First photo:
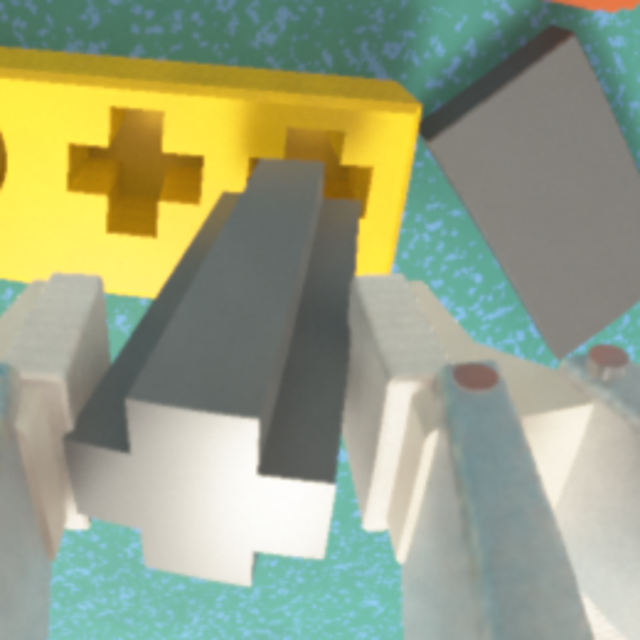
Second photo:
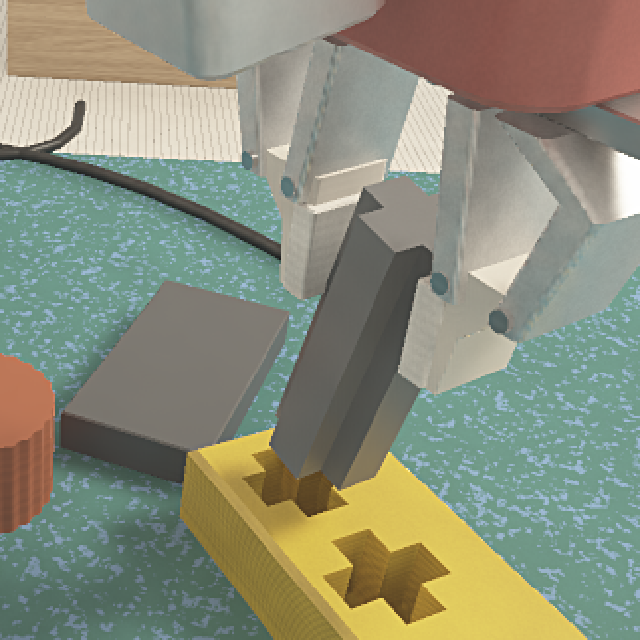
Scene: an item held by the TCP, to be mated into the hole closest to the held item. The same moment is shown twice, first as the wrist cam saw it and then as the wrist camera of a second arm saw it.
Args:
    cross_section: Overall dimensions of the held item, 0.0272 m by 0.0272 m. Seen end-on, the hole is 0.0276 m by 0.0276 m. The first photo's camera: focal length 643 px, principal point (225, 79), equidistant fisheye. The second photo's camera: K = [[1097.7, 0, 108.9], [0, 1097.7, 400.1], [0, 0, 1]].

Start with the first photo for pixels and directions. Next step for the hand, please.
Tilt the item's tail end 11 degrees right and 4 degrees farther from the camera, pivoting on its leading end. Twist it 5 degrees clockwise, as seen from its tail end. Shift the item 5.6 mm right. Then guide it straight in.
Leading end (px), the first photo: (289, 224)
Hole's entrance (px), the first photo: (308, 189)
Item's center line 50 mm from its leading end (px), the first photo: (239, 377)
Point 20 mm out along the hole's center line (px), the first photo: (320, 228)
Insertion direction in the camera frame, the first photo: [0.01, -0.21, 0.98]
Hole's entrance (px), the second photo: (298, 478)
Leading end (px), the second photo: (325, 445)
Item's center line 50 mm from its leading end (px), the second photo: (389, 301)
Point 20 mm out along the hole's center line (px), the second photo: (310, 419)
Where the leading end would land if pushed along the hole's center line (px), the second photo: (315, 488)
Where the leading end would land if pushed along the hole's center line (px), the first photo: (284, 196)
